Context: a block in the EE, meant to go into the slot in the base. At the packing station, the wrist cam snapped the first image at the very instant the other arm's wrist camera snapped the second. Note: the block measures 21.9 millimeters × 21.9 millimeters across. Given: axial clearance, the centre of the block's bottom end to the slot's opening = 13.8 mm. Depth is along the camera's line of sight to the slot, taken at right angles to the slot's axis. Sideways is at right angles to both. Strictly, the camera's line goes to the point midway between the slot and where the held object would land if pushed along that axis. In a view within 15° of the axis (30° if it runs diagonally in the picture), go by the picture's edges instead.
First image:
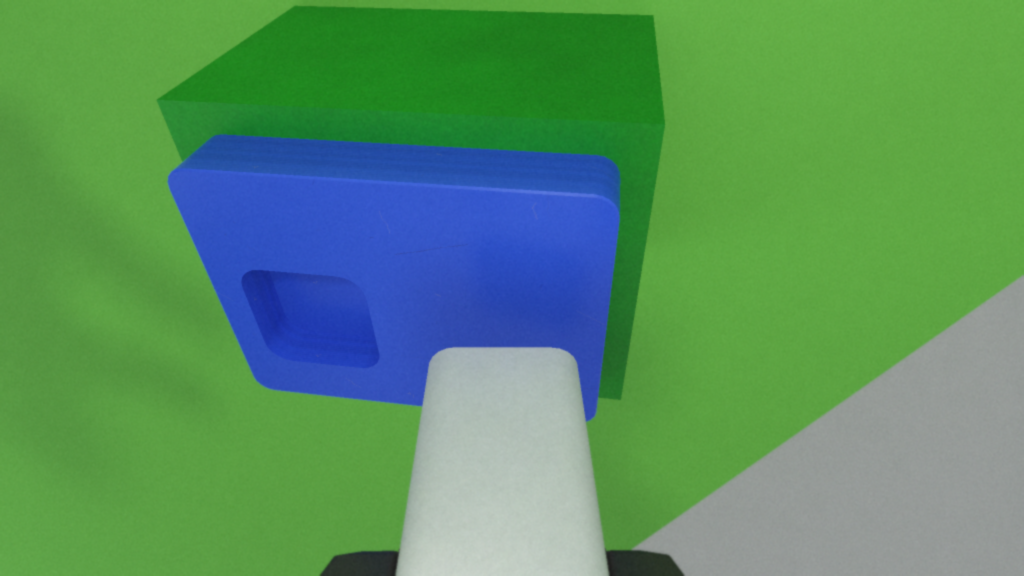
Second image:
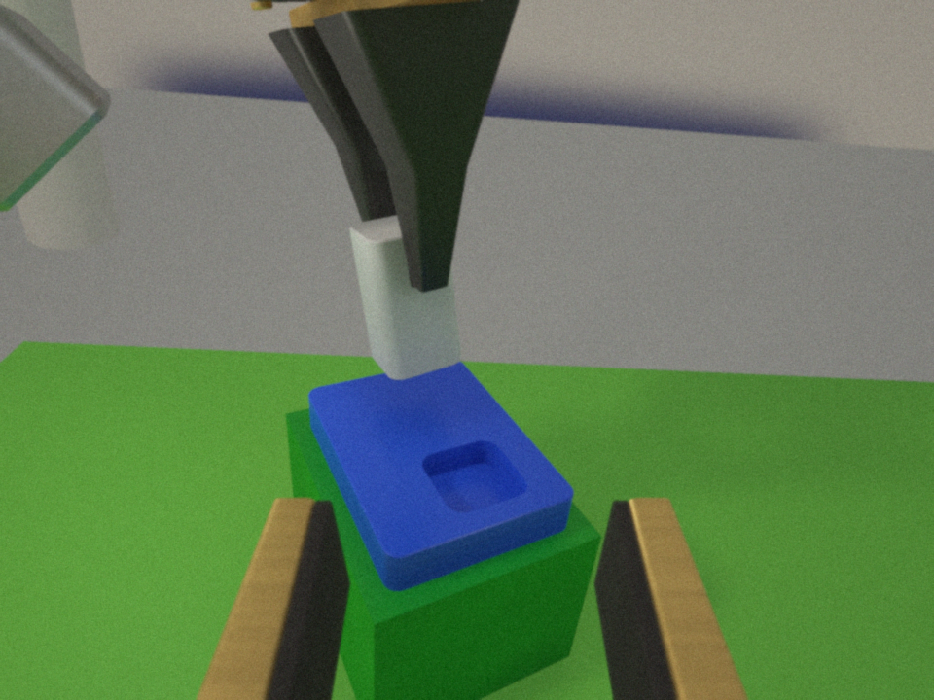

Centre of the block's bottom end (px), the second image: [416, 357]
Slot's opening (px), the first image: [312, 321]
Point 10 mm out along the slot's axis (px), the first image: [289, 362]
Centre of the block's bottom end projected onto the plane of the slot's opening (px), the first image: [515, 337]
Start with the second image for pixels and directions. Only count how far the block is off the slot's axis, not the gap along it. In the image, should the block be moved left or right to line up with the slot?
Right
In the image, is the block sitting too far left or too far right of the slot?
Left
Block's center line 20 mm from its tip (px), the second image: [407, 293]
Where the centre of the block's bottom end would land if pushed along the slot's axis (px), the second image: [414, 396]
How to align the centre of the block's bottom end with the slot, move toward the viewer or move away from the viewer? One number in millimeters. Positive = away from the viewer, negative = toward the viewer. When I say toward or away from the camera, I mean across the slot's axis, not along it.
-32.3
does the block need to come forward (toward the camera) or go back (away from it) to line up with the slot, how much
forward, 32.3 mm
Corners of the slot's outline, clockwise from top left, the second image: [416, 458], [491, 437], [534, 490], [454, 517]
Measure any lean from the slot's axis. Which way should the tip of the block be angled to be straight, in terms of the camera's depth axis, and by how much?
Away from the camera, 5.2°
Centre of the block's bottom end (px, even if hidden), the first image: [503, 400]
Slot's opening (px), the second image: [474, 474]
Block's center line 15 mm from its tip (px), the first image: [502, 481]
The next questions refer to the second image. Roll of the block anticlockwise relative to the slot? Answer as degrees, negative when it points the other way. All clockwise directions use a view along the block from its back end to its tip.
-1.1
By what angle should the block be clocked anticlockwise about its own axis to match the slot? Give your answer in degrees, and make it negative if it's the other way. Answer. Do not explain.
1.1
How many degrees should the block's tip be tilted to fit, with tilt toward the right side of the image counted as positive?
-9.7°
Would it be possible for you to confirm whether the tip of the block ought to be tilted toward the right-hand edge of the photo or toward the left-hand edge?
It ought to be tilted toward the left-hand edge.
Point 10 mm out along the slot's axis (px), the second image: [477, 444]
